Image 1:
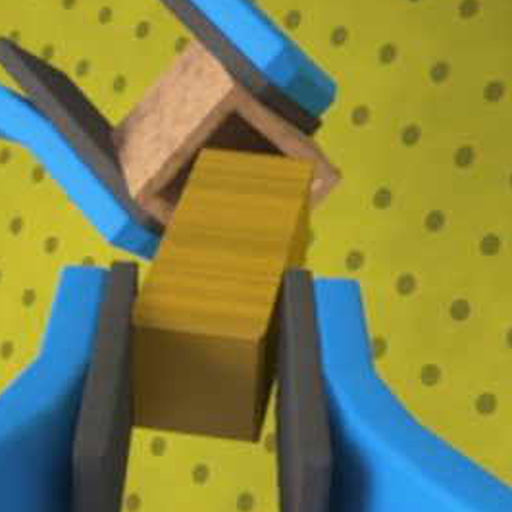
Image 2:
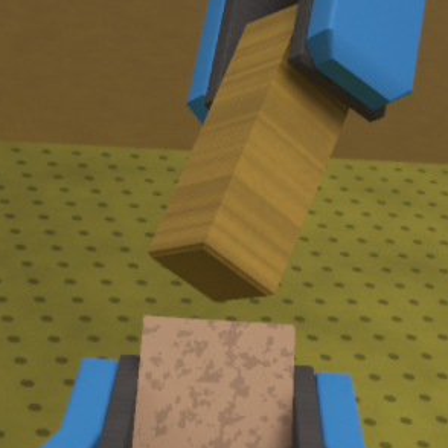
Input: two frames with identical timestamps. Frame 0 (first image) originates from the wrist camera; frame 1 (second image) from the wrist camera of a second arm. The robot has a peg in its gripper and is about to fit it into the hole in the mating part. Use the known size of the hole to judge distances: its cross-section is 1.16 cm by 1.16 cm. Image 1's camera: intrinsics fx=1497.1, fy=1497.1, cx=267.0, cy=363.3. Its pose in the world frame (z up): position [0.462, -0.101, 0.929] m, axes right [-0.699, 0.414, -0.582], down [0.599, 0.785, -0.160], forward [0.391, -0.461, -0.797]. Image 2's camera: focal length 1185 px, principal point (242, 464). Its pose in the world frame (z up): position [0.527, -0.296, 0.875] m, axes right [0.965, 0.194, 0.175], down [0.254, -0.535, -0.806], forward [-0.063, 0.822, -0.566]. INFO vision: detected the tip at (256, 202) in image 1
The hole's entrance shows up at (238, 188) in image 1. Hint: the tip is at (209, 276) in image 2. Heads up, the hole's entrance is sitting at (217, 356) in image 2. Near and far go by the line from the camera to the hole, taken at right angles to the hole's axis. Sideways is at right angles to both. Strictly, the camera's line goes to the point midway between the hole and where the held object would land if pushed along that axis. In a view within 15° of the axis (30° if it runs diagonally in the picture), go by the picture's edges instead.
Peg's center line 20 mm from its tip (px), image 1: (219, 308)
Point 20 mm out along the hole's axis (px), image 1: (276, 262)
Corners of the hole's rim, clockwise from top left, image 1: (235, 110), (317, 181), (241, 263), (158, 196)
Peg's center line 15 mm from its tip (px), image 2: (257, 160)
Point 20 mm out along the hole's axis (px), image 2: (226, 201)
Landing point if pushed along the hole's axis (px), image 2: (204, 350)
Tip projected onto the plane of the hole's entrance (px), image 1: (239, 171)

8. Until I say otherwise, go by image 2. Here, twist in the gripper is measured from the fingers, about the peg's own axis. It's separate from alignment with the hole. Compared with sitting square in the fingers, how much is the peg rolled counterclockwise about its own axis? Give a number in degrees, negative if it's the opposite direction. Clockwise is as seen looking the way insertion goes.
1

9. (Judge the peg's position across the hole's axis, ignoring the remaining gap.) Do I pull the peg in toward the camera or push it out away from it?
Push it out away from the camera, 1.1 mm.

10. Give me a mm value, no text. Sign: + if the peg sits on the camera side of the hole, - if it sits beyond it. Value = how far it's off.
1.1

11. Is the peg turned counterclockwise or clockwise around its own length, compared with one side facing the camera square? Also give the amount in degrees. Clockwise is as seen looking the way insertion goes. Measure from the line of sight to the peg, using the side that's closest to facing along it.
31° counterclockwise

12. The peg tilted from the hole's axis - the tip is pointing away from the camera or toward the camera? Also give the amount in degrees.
10° away
